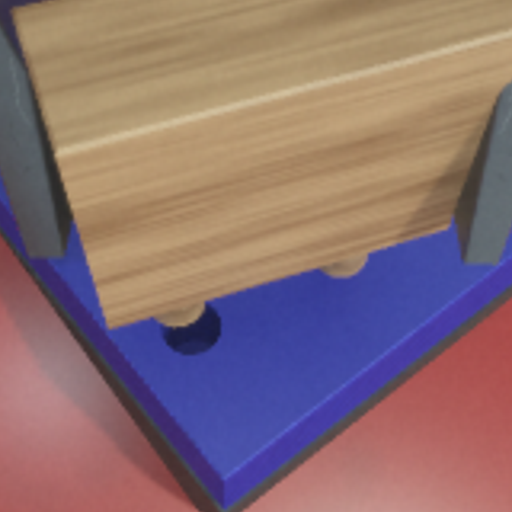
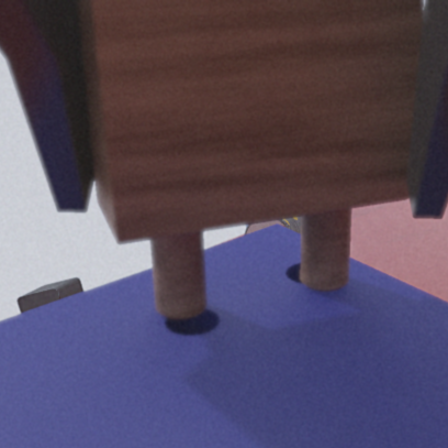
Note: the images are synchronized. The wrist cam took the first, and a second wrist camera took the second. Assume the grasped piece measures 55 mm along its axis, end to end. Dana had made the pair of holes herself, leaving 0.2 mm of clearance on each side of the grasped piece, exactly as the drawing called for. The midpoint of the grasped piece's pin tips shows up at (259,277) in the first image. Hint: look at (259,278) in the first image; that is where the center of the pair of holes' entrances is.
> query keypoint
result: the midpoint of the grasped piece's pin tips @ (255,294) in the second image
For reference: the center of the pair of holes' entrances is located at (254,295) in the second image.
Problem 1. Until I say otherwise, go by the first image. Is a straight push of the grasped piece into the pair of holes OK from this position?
No. Roll the grasped piece 20° anticlockwise, as seen from its rear end. Then push it straight in.

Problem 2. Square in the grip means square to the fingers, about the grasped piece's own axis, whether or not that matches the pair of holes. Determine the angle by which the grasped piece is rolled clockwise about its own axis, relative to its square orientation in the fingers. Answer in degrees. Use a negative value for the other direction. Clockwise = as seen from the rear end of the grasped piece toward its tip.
-20
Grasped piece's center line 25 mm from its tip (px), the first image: (264,187)
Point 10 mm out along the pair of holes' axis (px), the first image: (262,245)
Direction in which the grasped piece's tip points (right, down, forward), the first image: [-0.05, 0.38, 0.92]
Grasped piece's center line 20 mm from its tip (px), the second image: (252,176)
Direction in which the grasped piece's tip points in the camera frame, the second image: [0.01, 0.90, 0.45]
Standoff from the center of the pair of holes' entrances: 0.2 mm
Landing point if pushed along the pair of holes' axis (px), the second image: (255,295)
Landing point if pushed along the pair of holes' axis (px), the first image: (259,278)
